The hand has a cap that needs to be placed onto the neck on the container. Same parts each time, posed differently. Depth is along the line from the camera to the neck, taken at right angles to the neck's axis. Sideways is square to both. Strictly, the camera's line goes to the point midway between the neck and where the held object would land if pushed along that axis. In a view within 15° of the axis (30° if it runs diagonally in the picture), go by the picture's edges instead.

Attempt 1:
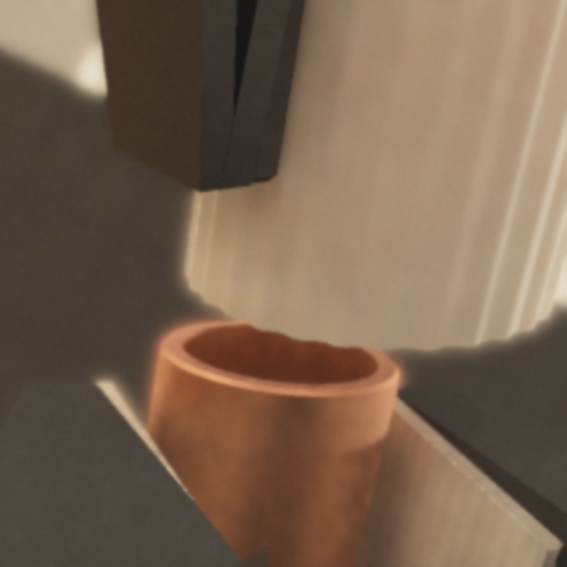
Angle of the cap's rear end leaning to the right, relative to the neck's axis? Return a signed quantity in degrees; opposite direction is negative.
-1
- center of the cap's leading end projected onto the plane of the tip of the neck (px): (347, 344)

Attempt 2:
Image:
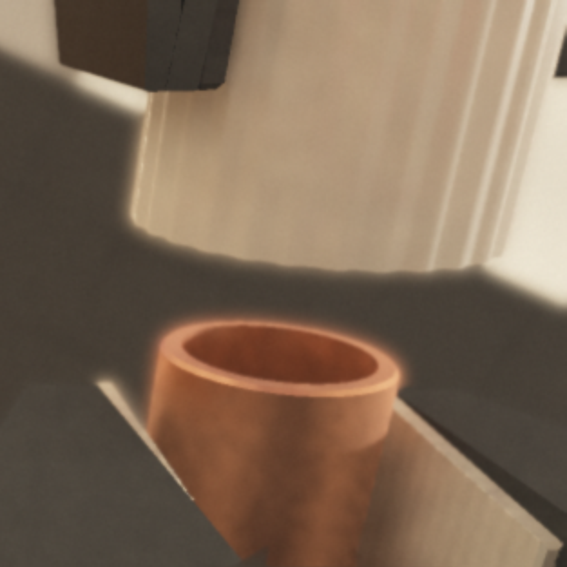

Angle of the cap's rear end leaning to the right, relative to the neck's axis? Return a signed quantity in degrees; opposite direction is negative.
-1
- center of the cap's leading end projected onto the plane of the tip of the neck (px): (285, 351)
